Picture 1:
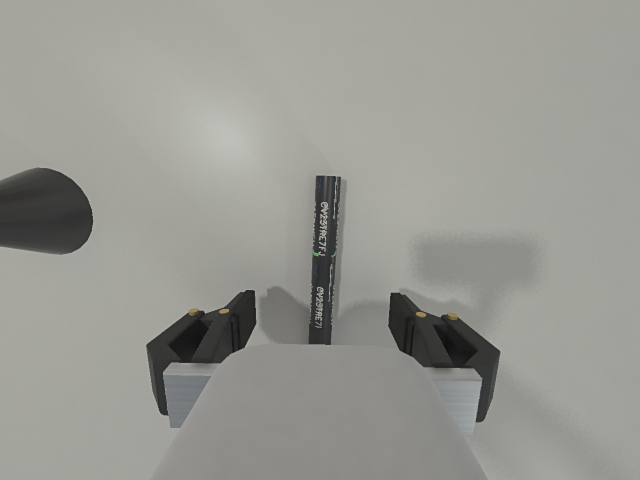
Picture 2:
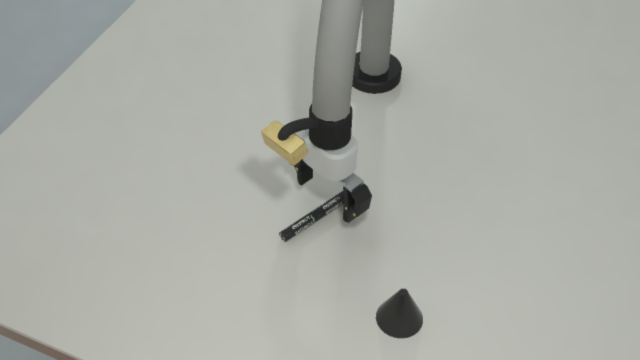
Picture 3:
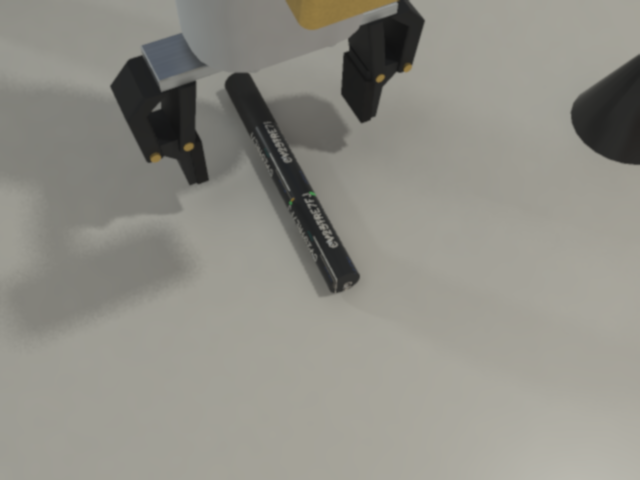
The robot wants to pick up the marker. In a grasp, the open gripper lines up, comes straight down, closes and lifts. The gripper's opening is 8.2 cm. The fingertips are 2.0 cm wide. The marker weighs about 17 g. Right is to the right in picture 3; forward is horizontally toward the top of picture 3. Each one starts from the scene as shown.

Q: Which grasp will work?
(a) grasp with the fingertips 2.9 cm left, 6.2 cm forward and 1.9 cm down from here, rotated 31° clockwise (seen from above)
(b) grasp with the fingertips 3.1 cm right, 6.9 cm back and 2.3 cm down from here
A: (b)

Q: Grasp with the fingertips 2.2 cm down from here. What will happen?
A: It's held firmly, and lifts cleanly.

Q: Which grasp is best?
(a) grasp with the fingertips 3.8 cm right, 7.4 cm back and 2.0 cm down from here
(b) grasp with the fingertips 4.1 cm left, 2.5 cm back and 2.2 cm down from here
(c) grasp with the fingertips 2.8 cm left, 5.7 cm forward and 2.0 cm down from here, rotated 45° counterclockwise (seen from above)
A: (a)

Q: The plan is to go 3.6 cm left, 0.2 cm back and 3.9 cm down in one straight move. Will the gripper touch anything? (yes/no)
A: yes

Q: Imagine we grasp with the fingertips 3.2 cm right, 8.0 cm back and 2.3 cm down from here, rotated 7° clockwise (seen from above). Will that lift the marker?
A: Yes

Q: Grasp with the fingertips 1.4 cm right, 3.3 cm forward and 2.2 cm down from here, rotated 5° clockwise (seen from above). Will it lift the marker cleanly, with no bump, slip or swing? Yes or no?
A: Yes

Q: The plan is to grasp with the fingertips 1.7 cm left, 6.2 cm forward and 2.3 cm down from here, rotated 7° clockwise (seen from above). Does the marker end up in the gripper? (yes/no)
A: yes

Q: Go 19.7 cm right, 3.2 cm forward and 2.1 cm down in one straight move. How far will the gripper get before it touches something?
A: About 12.0 cm
